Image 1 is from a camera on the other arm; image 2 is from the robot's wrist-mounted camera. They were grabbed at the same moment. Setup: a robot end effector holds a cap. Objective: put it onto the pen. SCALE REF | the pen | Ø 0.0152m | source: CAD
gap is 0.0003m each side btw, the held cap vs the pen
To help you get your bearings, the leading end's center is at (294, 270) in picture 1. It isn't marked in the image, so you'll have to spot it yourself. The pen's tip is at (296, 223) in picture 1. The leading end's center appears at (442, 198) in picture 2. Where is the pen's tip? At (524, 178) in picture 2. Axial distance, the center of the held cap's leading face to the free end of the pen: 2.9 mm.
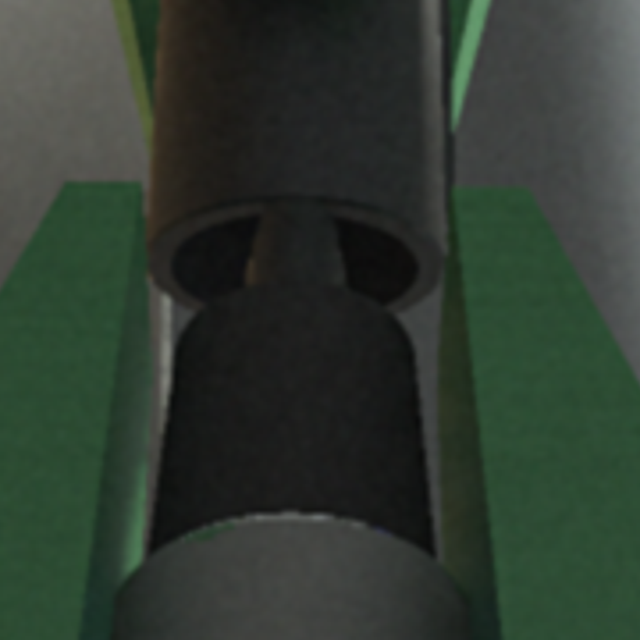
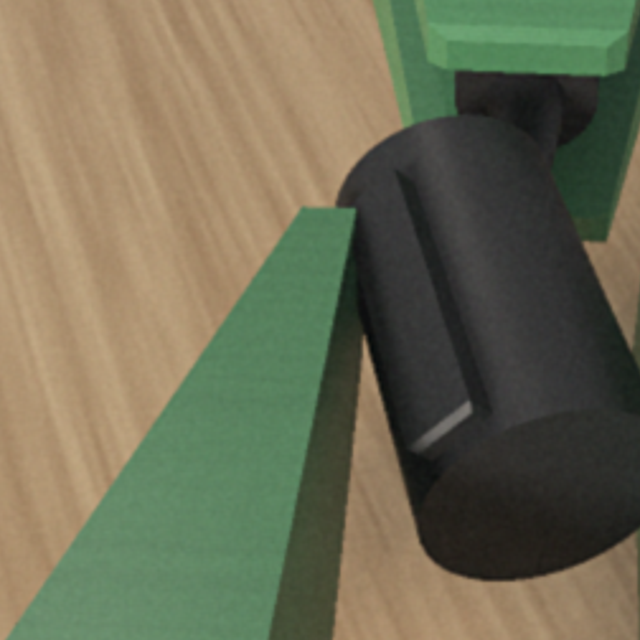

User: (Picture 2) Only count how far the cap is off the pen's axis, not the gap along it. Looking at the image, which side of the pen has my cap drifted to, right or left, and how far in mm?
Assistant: Left, 7.2 mm
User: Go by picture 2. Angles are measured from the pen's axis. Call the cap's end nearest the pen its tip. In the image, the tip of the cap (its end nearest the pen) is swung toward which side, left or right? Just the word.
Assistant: left
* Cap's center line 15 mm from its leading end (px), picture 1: (298, 69)
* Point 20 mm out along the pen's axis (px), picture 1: (299, 13)
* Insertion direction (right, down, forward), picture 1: [0.00, 0.63, -0.78]
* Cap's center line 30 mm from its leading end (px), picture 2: (541, 477)
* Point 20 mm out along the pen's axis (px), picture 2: (520, 352)
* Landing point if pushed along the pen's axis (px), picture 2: (443, 175)
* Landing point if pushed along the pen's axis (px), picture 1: (294, 304)
